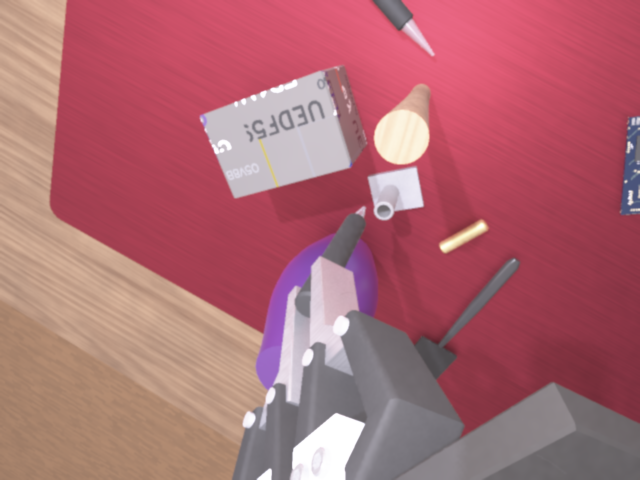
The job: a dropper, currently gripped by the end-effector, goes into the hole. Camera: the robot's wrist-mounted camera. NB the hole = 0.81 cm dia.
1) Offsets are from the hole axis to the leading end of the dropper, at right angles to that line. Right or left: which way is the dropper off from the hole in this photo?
It's off to the left.

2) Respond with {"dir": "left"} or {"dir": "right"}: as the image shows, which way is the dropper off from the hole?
{"dir": "left"}

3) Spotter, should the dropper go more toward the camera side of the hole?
No

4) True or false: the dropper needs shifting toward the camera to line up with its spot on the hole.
False
